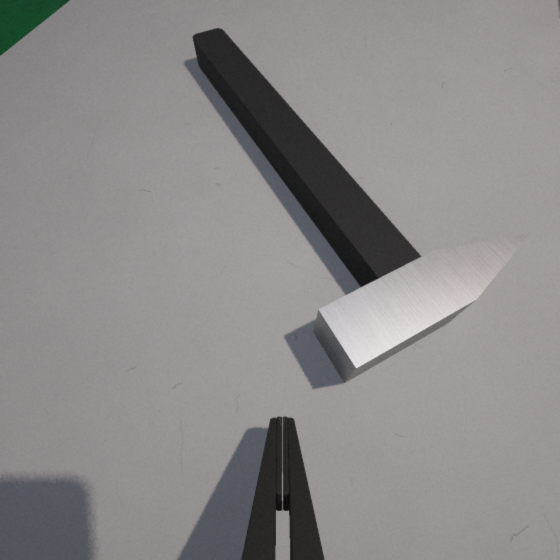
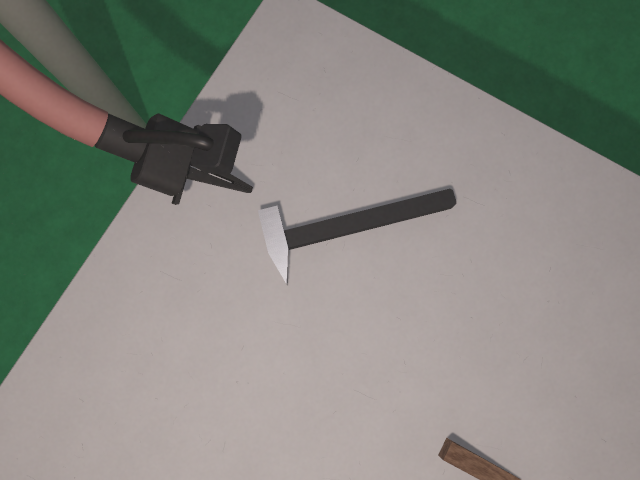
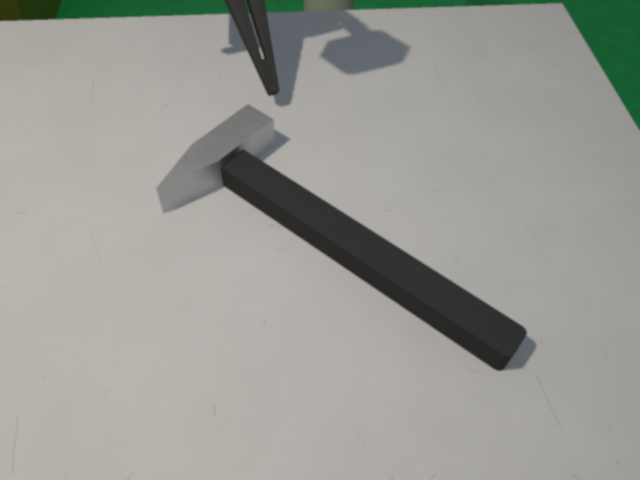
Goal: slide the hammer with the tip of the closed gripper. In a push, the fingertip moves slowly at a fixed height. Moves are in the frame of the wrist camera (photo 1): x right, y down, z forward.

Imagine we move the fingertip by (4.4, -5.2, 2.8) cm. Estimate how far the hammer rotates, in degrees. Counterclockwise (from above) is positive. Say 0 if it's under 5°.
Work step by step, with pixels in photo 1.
The push goes from (282, 424) to (382, 279).
In photo 1, it goes mostly up.
The center of mass is at (388, 275).
The push's line passes through the center of mass.
Pushing up, through the center of mass, slides it with almost no turn.
Answer: 0
